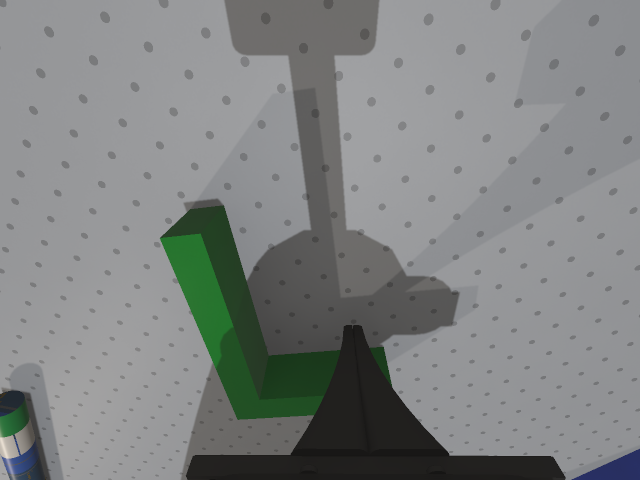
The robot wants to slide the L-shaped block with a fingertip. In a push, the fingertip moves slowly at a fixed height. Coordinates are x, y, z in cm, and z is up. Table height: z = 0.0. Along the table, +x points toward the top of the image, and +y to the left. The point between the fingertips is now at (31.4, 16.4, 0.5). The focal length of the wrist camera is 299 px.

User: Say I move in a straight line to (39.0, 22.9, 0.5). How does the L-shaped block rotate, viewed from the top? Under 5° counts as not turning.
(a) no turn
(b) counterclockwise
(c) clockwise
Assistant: a

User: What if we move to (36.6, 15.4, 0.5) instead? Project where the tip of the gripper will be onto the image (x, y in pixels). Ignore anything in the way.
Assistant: (385, 230)

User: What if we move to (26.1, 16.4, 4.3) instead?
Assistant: (353, 474)

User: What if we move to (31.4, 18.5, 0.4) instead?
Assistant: (309, 325)

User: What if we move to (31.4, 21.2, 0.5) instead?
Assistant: (253, 326)

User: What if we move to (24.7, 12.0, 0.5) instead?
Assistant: (422, 413)
